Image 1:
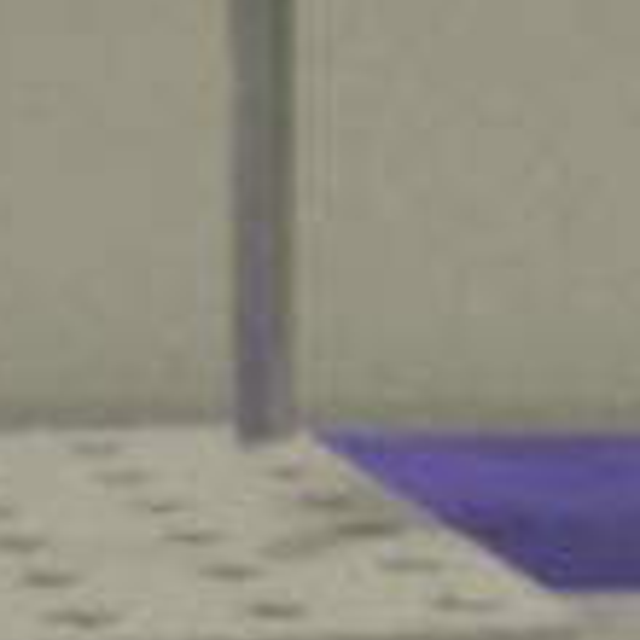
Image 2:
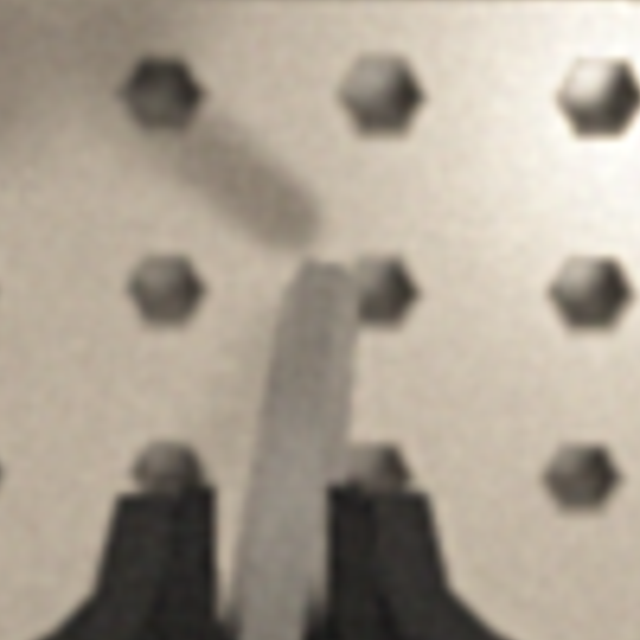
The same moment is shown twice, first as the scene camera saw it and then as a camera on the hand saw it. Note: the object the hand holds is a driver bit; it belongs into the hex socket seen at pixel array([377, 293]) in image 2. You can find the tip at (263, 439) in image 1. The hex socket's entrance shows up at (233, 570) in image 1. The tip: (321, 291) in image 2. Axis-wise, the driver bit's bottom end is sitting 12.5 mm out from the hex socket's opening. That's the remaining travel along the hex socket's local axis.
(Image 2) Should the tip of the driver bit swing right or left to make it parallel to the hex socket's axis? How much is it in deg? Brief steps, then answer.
Tip at (321, 291)
50 mm back along its center line: (292, 519)
If it were straight, that would be at (323, 520)
The difference has a component of 31.6 px left
At about 14.78 px/mm, that's 31.6 / 14.78 = 2.1 mm
Its rear end leans asin(2.1 / 50) = 2° that way, so its tip points right
So: Left, 2 degrees
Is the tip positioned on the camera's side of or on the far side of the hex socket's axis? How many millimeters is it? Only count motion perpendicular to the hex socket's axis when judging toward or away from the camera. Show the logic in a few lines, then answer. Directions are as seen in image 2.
Image 2: tip at (321, 291), hex socket at (377, 293)
Image 1: tip at (263, 439), hex socket at (233, 570)
Let g be the gap along the axis, d the offset away from image 2's camera, and s the offset to the right in image 2
s ≈ -5.2 mm
In image 2 it looks -0.6 mm out along the axis: 0.31 g + 0.95 d + 0.04 s = -0.6
In image 1 it looks 13.5 mm out along the axis: 0.98 g - 0.05 d - 0.18 s = 13.5
Solving: g = 12.6 mm, d = -4.5 mm
So: Camera's side, 4.5 mm
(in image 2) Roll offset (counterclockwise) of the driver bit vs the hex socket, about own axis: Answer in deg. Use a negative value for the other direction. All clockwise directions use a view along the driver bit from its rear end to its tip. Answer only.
-1
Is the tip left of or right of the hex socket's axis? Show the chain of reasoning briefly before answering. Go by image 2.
Tip at (321, 291), hex socket at (377, 293)
Gap along the axis ≈ 12.5 mm
Pushed straight in, it lands at (321, 250)
Its miss has a component of 54.1 px left
Scale that way ≈ 10.5 px/mm
Offset = 54.1 / 10.5 = 5.2 mm
So: Left
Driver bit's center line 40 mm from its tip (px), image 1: (261, 42)
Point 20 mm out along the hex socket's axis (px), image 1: (234, 375)
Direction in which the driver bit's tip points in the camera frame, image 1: [0.00, 0.98, 0.22]
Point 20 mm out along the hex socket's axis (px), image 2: (383, 365)
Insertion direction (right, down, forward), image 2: [0.03, -0.32, 0.95]
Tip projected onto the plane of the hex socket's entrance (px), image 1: (262, 559)
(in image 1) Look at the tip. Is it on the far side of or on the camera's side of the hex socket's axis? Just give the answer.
Far side
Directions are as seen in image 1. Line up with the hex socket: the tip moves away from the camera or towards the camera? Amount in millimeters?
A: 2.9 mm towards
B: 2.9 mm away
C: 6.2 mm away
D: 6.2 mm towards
D
